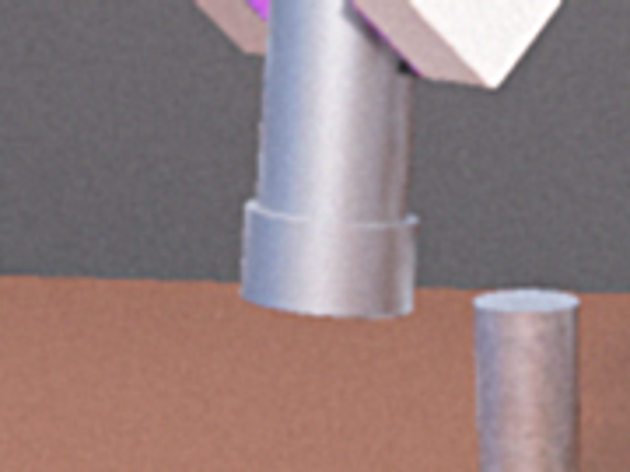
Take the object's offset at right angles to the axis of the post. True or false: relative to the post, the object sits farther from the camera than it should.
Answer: False
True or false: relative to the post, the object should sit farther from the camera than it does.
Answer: True
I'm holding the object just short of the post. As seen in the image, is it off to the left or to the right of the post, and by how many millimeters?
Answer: To the left, 22.7 mm
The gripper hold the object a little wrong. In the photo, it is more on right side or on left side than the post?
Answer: Left side
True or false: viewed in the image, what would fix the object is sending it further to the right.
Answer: True
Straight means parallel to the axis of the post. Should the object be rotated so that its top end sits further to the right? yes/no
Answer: no
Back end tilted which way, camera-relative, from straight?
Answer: Away from the camera.
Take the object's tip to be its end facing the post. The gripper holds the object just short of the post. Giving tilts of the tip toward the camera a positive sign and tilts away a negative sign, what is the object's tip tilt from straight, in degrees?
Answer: +3°
